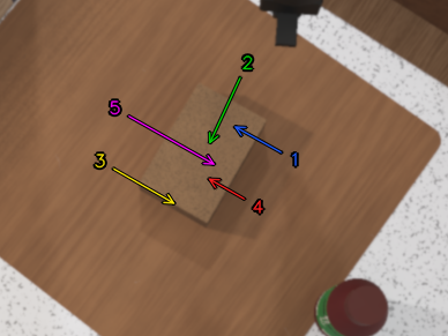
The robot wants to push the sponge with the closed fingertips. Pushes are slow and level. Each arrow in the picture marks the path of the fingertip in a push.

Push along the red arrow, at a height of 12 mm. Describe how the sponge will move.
It slides, and turns clockwise by about 10° (seen from above).
